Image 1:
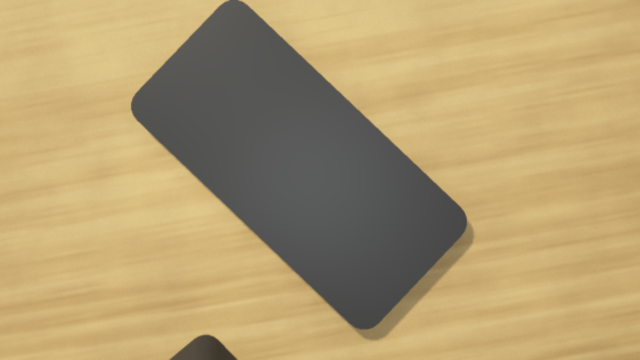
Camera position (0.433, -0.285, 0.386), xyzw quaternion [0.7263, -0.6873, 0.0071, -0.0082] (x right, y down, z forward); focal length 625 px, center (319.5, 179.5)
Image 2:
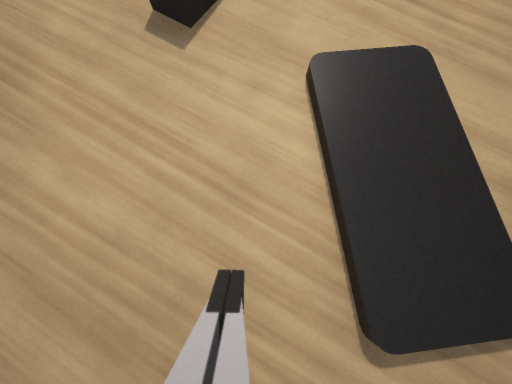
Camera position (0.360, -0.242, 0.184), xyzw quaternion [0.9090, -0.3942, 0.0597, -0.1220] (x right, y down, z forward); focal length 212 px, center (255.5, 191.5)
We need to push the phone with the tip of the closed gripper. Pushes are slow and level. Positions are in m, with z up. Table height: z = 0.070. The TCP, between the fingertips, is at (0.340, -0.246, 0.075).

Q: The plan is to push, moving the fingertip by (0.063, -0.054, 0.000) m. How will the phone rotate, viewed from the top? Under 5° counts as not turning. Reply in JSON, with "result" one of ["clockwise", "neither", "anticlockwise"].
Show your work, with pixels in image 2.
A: The push goes from (231, 289) to (400, 268).
In image 2, it goes mostly right.
The center of mass is at (400, 171).
The push's line passes below the center of mass.
Pushing right, below the center of mass, turns it counterclockwise.
Answer: {"result": "anticlockwise"}

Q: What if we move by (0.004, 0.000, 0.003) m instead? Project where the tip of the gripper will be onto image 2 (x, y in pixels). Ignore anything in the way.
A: (236, 283)

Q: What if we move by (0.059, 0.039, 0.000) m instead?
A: (255, 154)
